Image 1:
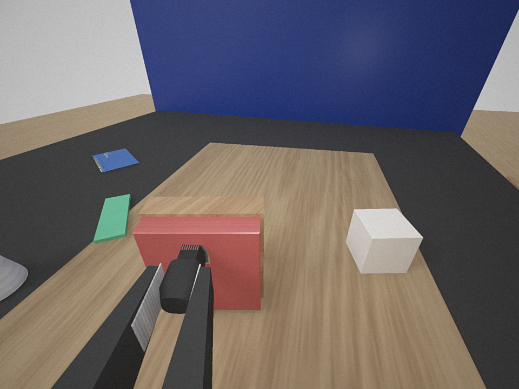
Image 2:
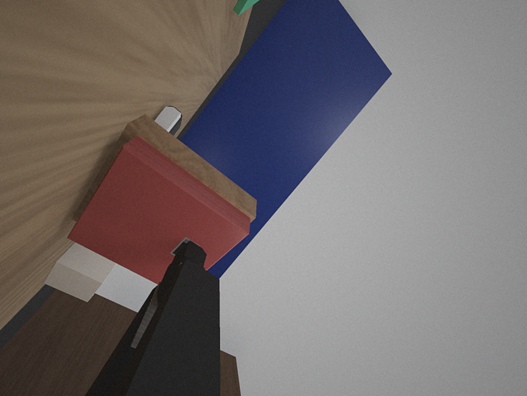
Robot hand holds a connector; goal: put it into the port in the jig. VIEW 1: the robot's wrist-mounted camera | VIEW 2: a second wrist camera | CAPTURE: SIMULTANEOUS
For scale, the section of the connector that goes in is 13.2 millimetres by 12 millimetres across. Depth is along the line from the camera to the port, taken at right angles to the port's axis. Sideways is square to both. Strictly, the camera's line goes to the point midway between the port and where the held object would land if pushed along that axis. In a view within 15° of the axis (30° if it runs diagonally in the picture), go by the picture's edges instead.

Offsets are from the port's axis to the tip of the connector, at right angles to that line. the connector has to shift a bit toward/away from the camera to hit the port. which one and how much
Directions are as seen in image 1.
away, 1.2 mm

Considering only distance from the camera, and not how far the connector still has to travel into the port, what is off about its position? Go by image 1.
It is too close to the camera

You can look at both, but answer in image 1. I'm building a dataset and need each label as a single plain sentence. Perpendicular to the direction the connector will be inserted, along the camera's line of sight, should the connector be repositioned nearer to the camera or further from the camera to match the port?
It should be repositioned further from the camera.

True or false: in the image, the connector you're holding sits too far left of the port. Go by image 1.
True

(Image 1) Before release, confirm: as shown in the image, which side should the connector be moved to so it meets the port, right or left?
Right

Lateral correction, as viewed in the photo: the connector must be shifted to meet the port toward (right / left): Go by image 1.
Right
